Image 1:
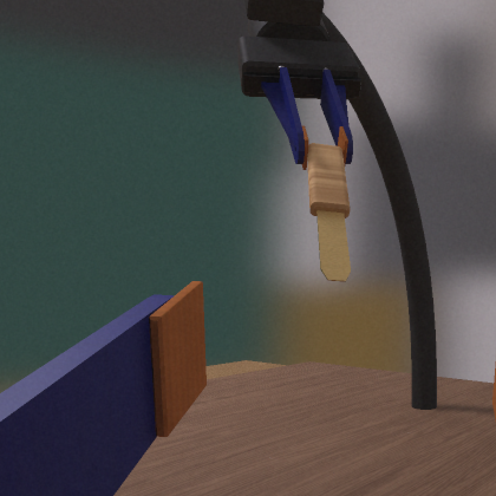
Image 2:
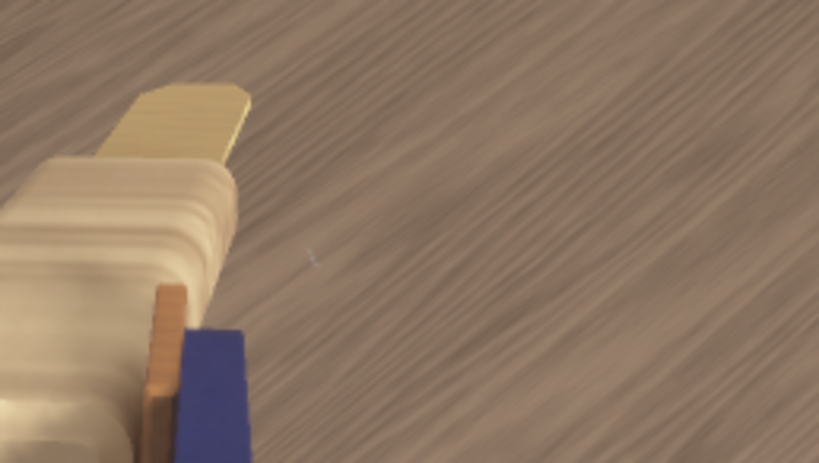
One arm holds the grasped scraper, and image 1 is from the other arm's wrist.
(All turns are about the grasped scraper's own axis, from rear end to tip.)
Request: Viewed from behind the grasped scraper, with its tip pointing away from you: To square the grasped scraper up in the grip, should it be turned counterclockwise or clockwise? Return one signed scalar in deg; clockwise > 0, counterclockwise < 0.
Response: 4
